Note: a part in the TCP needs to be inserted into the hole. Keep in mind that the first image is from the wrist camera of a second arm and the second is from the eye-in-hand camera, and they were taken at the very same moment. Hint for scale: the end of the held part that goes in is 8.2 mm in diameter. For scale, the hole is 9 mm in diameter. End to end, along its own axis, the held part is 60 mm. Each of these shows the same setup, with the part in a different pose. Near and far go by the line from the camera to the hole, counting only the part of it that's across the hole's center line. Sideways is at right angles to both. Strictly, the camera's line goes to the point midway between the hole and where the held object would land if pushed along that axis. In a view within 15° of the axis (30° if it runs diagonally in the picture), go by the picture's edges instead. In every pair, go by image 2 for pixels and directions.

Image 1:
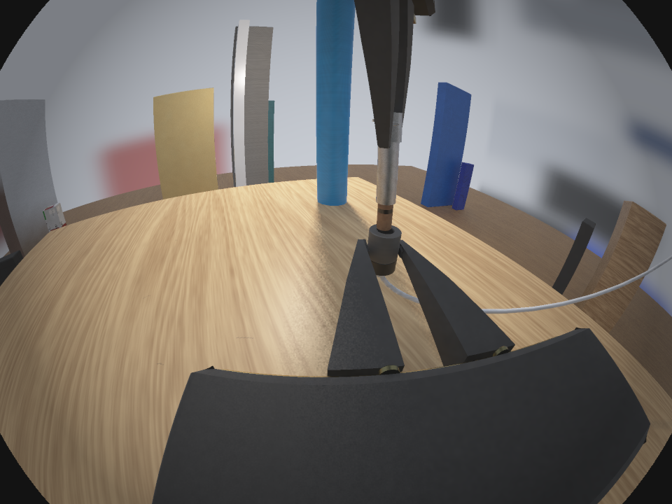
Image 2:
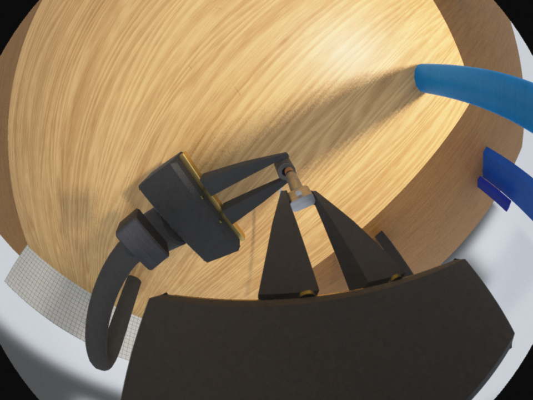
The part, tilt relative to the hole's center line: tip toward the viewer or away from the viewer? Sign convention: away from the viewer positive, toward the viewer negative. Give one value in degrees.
3
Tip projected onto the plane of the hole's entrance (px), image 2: [288, 170]

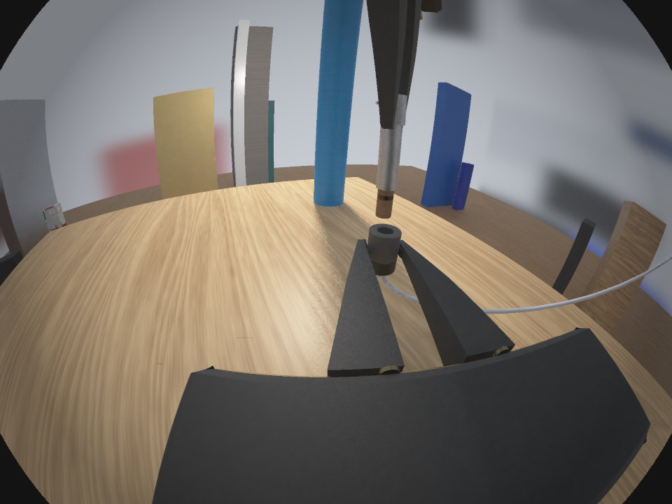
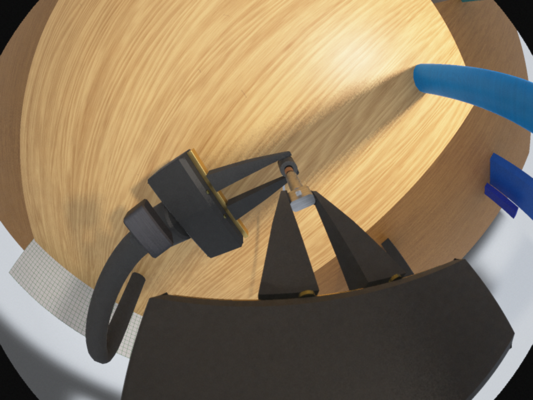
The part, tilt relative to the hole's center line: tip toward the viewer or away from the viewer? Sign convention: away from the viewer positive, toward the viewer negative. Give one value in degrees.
0
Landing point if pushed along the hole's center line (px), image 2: [287, 167]

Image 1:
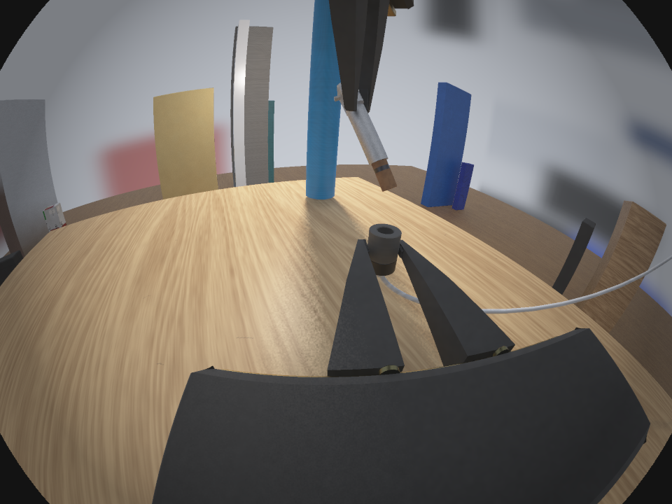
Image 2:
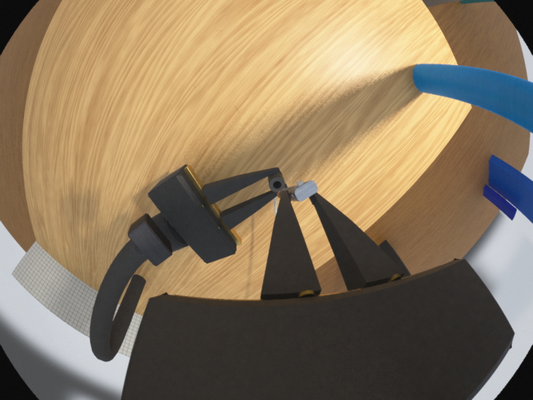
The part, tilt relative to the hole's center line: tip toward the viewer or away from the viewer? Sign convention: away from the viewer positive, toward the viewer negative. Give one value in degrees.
27
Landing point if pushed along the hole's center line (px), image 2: [278, 184]

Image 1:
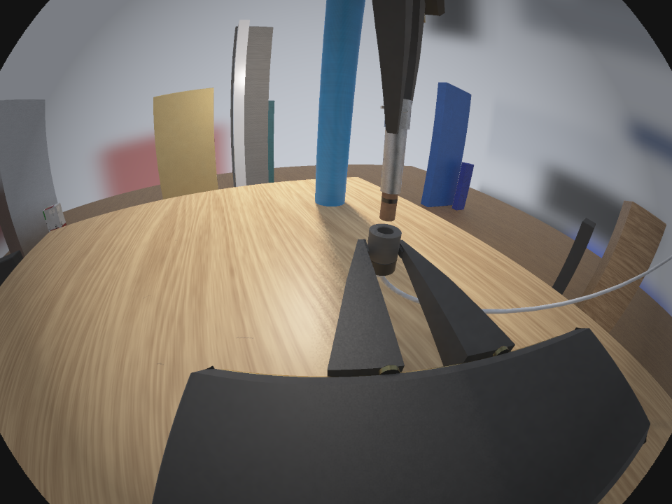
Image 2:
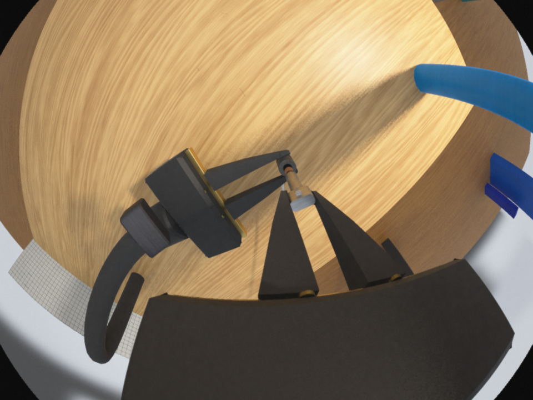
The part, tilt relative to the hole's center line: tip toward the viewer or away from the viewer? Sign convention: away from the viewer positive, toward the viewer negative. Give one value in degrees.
0
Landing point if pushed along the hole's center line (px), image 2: [287, 168]

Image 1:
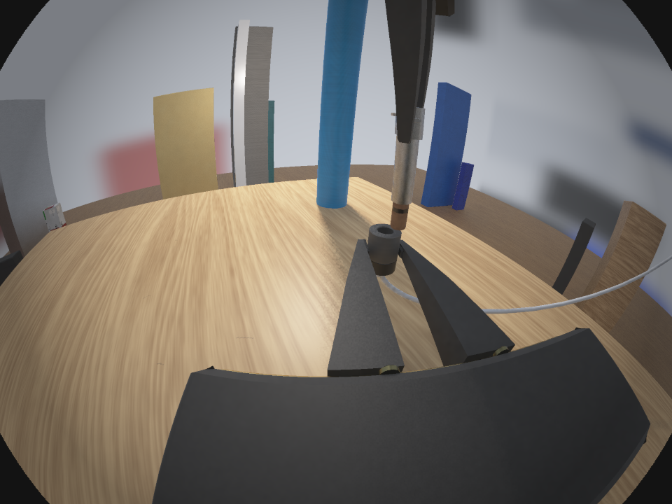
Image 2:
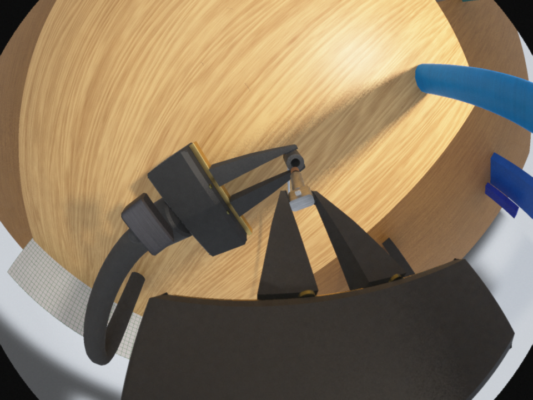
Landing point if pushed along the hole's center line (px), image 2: [294, 169]

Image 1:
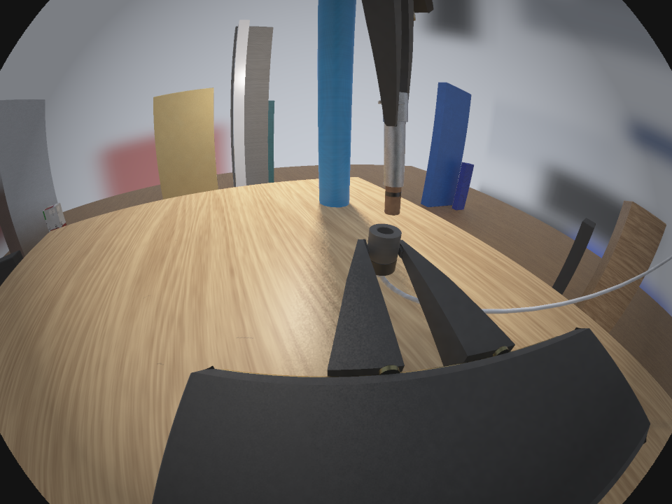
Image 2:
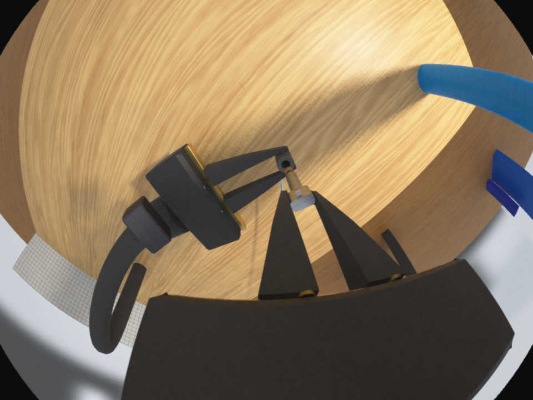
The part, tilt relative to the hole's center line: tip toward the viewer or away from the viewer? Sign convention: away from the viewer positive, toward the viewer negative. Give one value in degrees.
4
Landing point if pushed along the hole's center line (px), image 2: [287, 166]
